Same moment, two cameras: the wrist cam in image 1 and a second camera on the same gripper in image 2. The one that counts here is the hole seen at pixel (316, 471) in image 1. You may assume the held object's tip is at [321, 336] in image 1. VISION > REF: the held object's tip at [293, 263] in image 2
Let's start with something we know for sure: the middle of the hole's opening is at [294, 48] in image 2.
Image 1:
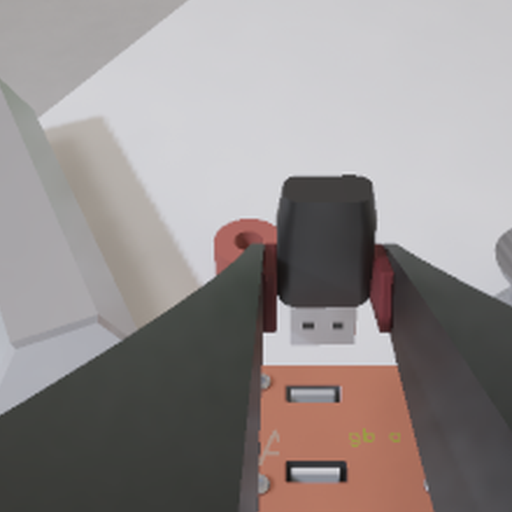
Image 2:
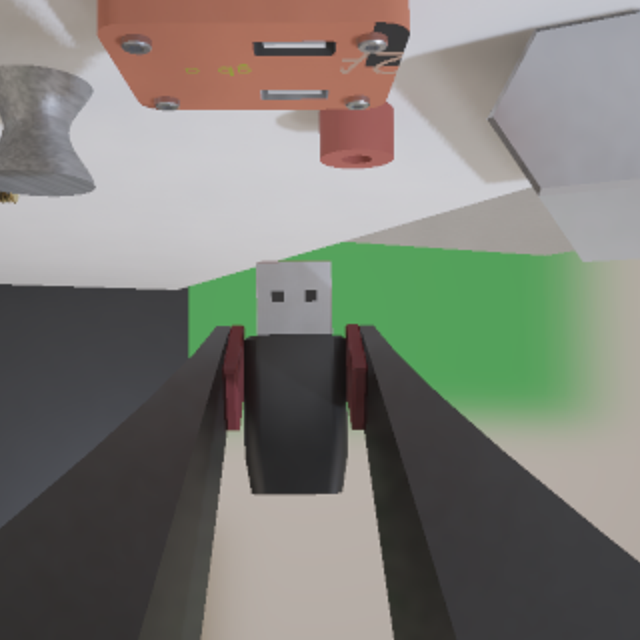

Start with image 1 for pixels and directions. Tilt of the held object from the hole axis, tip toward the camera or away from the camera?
Away
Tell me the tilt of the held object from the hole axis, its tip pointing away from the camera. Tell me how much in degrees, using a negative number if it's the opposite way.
+3.4
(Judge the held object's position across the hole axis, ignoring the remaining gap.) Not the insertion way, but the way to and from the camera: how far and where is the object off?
7.5 mm too far from the camera
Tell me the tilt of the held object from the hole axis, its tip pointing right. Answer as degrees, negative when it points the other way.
+0.2
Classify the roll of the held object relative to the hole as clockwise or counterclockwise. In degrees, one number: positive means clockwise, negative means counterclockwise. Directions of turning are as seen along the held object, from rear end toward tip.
0.0
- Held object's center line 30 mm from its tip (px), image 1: [326, 218]
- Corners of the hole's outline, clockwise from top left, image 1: [284, 460], [346, 460], [348, 483], [284, 483]
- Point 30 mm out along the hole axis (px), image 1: [320, 376]
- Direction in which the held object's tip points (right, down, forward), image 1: [0.01, 0.74, 0.68]
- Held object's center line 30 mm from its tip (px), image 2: [296, 450]
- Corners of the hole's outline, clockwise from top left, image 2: [252, 41], [336, 41], [334, 55], [254, 56]
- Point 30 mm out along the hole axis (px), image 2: [296, 241]
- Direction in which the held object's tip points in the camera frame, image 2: [-0.02, -0.99, 0.10]
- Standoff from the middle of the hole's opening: 32.3 mm
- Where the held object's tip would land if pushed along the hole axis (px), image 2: [292, 67]
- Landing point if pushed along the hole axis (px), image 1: [316, 440]
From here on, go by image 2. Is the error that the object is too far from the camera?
Yes
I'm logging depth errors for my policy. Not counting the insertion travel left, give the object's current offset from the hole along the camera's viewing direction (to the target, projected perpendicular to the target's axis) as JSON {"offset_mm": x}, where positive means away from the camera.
{"offset_mm": 7.5}
